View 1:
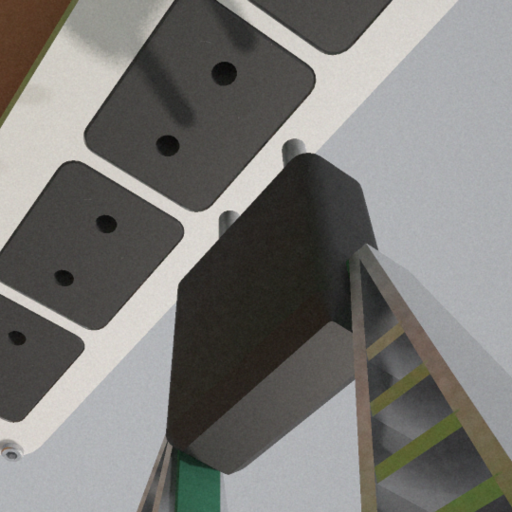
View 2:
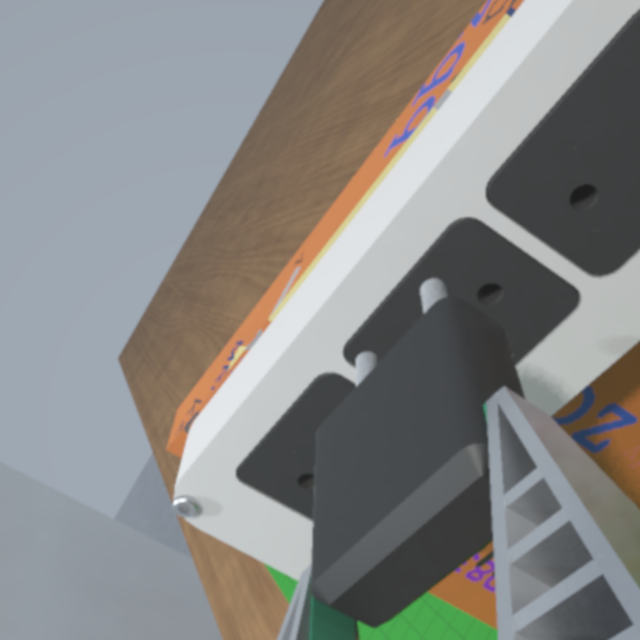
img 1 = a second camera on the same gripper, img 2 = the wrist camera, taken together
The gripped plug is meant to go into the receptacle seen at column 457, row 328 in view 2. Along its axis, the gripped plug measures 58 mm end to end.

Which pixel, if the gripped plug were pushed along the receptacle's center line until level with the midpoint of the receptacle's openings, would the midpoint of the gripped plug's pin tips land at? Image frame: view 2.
(395, 290)
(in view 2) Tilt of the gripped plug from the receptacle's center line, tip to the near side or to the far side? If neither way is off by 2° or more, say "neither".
neither
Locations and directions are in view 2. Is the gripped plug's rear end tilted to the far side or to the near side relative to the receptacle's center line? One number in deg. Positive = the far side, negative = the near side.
1
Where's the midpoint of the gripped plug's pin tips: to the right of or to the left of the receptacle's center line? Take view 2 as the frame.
Left
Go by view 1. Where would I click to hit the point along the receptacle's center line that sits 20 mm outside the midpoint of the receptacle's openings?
(192, 160)
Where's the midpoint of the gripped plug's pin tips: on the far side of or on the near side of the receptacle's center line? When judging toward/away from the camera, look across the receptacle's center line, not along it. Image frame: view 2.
Near side
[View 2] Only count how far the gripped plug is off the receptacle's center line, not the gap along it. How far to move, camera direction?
11.1 mm away from the camera.
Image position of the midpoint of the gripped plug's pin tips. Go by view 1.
(260, 184)
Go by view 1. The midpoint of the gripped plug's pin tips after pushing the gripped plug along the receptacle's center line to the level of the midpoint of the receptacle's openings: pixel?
(257, 149)
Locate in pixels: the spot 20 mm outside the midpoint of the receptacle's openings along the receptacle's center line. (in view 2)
(468, 384)
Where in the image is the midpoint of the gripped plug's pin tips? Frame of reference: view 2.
(398, 325)
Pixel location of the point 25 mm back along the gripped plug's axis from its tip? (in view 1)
(265, 260)
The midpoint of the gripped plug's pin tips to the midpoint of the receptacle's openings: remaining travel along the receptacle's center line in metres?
0.0137 m
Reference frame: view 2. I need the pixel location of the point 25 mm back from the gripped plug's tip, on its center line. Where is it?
(407, 406)
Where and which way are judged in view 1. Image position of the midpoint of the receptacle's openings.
(194, 111)
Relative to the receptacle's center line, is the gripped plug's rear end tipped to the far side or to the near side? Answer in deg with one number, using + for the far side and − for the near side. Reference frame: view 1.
-1
